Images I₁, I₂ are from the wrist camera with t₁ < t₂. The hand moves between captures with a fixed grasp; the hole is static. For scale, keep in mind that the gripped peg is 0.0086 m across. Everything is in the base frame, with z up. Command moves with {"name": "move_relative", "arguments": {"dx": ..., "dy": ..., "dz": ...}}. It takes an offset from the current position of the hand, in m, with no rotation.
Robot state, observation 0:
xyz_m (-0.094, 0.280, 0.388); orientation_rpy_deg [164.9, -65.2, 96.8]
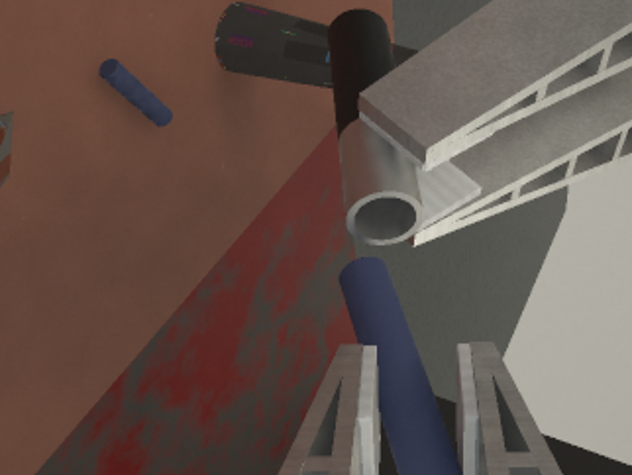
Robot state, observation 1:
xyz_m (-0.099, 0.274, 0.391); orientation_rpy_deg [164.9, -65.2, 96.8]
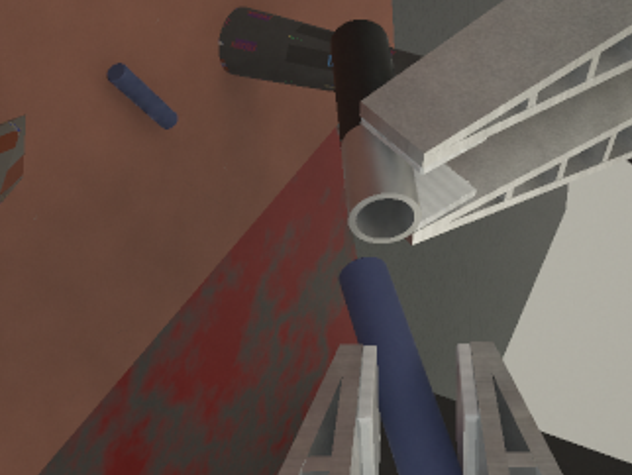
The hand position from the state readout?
(-0.099, 0.274, 0.391)
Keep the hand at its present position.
{"name": "move_relative", "arguments": {"dx": 0.000, "dy": 0.000, "dz": 0.000}}
